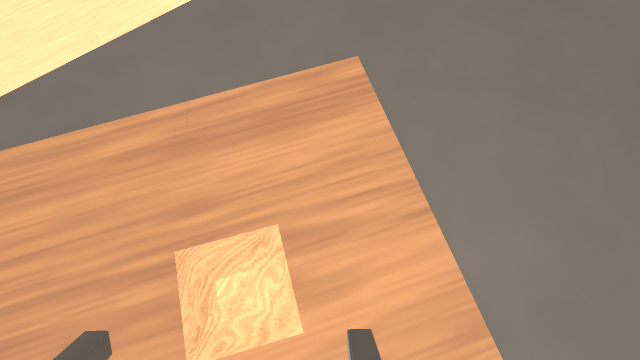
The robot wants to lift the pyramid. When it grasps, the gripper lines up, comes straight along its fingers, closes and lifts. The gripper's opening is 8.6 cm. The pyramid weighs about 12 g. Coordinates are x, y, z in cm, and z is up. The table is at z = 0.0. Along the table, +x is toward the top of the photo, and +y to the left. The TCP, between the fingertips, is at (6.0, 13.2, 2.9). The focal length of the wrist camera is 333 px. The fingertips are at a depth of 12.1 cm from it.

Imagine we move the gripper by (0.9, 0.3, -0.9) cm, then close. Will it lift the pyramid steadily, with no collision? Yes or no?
No

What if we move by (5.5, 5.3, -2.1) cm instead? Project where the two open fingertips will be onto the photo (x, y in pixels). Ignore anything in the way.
(52, 214) and (230, 212)

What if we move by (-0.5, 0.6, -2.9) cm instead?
(133, 349) and (329, 348)
